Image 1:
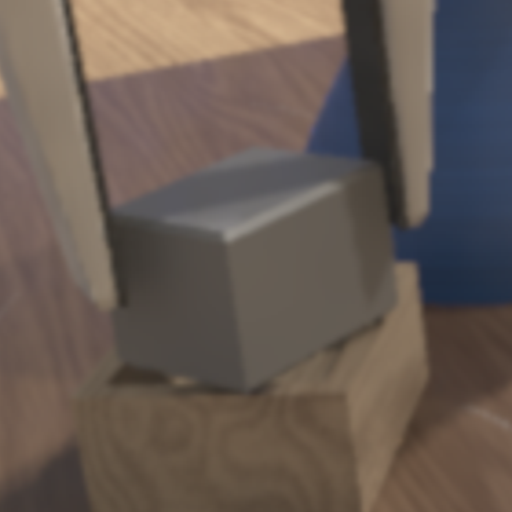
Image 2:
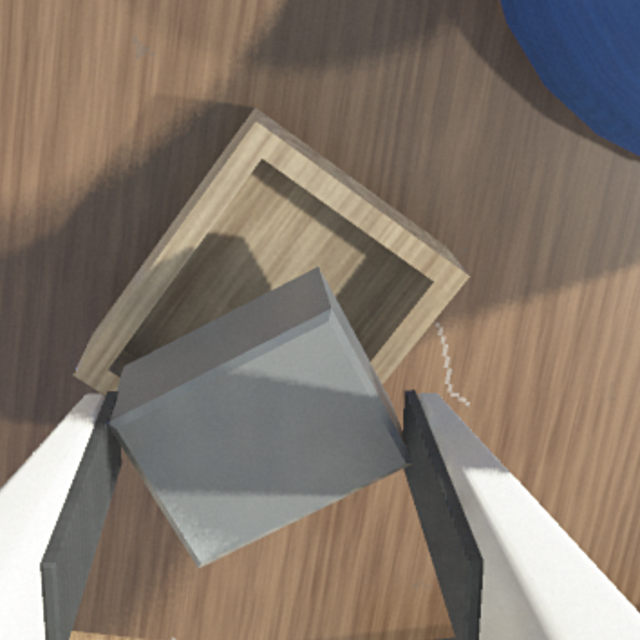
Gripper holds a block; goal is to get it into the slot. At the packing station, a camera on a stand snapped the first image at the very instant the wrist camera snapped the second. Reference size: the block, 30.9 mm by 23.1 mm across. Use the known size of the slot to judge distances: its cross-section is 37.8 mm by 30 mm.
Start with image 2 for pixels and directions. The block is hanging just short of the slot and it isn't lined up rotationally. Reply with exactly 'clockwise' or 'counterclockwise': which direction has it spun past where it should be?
clockwise
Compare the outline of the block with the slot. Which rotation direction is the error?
Clockwise
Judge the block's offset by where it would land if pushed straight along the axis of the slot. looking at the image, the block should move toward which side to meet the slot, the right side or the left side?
the right side
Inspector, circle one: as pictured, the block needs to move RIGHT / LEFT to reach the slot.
Right
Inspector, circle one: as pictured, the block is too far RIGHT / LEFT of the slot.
Left
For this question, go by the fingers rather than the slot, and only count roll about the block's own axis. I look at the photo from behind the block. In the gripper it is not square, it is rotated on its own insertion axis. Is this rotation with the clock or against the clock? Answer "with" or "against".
against
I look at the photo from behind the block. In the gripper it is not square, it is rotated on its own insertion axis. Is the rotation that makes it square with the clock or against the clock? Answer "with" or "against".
with
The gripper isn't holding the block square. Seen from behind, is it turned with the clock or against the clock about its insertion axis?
It's turned against the clock.
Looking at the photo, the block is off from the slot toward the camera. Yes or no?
No
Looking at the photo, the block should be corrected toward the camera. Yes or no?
Yes
